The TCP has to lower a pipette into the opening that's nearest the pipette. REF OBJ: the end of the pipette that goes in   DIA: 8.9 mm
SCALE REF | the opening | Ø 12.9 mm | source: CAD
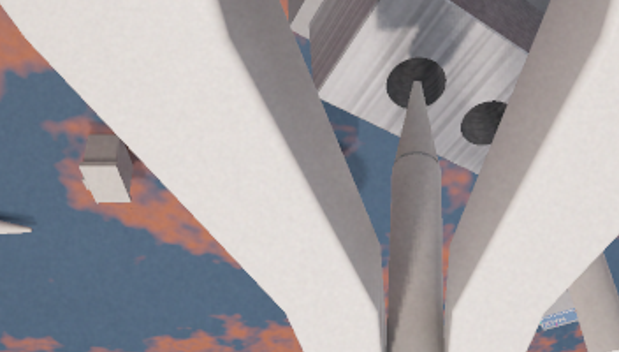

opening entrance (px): (416, 84)
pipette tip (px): (417, 84)
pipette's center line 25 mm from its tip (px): (416, 176)
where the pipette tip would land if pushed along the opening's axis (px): (416, 78)
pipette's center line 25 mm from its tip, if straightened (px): (434, 170)
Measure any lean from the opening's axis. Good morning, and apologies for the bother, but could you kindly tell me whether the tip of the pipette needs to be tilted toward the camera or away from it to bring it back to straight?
Away
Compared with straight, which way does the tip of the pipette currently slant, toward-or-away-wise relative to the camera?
Toward the camera
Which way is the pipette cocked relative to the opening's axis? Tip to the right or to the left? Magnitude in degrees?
8° right
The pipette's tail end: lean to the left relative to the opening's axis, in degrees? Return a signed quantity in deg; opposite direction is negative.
8
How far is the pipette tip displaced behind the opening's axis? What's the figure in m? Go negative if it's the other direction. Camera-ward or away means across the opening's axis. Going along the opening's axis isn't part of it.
-0.0015
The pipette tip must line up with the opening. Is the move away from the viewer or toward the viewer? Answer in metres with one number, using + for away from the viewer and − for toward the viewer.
0.0015
